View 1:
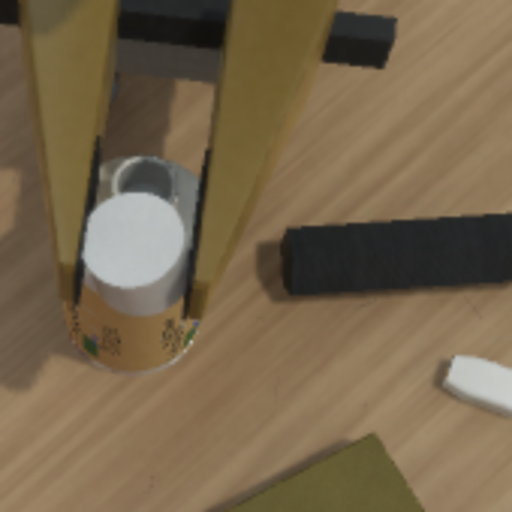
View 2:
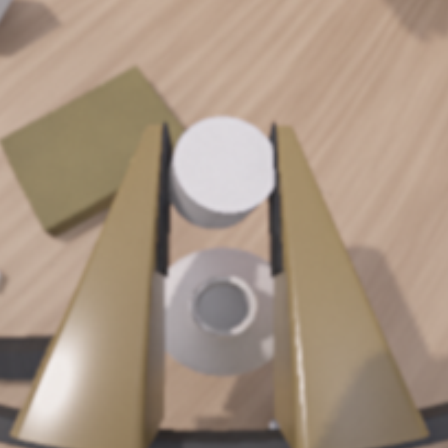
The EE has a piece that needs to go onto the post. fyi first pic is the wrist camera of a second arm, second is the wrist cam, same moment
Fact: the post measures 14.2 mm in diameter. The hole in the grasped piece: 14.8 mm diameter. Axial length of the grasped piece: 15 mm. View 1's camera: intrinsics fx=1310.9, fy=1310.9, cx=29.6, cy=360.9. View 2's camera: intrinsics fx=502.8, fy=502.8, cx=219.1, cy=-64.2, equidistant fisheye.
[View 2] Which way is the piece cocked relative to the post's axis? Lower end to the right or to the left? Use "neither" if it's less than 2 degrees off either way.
left
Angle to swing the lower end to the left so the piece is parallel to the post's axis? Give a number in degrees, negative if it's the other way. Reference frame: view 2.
-10.8
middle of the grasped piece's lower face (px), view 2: (212, 187)
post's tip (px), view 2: (223, 305)
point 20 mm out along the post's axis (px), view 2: (224, 297)
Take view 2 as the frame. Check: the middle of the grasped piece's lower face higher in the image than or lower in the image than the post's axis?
higher
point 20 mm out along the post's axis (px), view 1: (150, 139)
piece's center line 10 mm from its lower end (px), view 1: (135, 249)
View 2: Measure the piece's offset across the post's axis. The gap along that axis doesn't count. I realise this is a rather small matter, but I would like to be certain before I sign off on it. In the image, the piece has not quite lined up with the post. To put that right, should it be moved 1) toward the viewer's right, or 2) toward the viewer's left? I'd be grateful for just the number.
1
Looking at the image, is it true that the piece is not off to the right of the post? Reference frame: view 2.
Yes
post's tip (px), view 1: (145, 185)
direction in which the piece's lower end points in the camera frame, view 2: [-0.19, 0.72, 0.67]
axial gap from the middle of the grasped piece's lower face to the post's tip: 13 mm
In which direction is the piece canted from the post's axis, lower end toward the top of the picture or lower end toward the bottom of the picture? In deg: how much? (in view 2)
down, 0.5 degrees
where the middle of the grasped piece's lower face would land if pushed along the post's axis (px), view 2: (213, 203)
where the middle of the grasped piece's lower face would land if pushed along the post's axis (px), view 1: (140, 294)
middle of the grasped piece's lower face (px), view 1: (143, 270)
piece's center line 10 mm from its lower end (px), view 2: (222, 171)
